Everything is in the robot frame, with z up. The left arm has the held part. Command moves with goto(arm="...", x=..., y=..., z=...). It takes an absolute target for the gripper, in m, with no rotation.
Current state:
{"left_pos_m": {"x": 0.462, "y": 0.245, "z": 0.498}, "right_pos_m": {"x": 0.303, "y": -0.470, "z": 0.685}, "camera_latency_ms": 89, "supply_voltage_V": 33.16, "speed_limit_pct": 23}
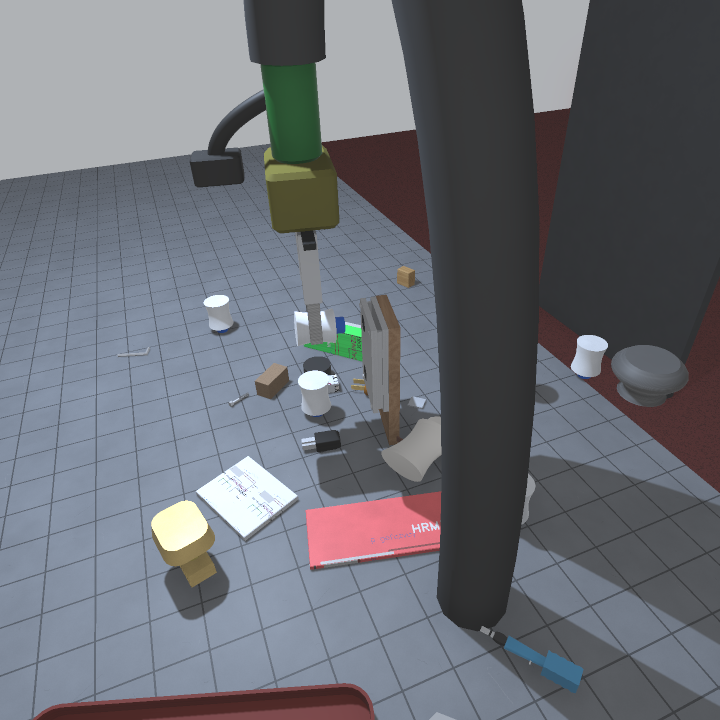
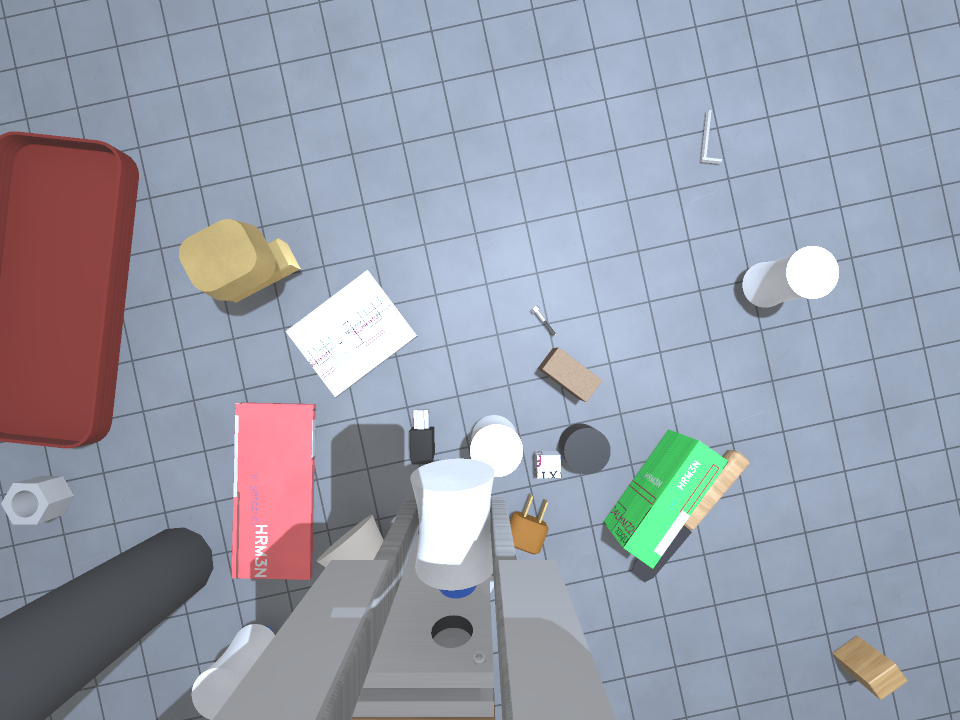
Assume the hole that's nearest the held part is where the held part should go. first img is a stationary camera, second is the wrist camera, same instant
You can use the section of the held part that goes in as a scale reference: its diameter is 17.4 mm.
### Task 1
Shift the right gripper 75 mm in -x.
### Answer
goto(arm="right", x=0.228, y=-0.470, z=0.685)
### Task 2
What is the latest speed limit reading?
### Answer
23%
